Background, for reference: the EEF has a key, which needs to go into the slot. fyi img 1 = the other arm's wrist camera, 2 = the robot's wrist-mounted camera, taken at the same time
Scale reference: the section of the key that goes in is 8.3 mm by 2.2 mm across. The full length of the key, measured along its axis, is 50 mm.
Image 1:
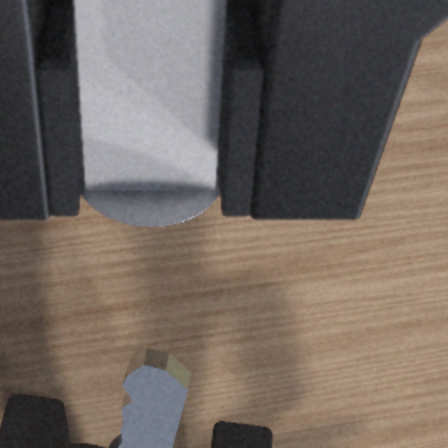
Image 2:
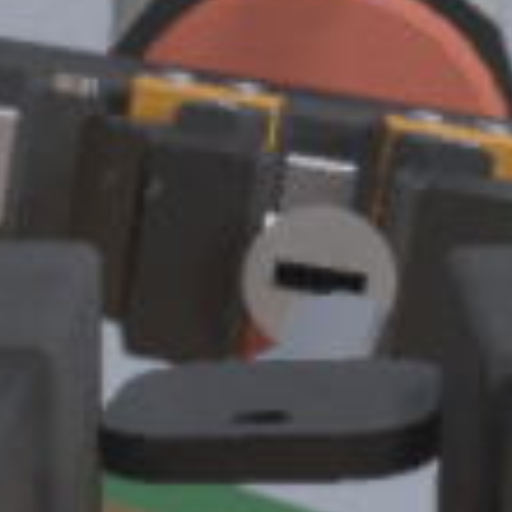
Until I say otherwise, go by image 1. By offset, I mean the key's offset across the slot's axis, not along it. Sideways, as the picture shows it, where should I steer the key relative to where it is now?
Further left

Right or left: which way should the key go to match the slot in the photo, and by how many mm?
Left, 0.7 mm

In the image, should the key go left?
Yes

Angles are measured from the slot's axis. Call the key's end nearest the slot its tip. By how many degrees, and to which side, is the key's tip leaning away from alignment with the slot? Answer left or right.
6.0 degrees, right

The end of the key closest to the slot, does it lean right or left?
It leans right.

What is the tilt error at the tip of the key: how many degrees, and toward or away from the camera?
4.8° toward the camera

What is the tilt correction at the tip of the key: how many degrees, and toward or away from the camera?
4.8° away from the camera

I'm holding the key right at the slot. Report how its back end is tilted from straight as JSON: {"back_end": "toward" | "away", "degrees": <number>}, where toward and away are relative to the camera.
{"back_end": "away", "degrees": 4.8}

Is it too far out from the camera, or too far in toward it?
Too far in toward the camera, 1.3 mm.
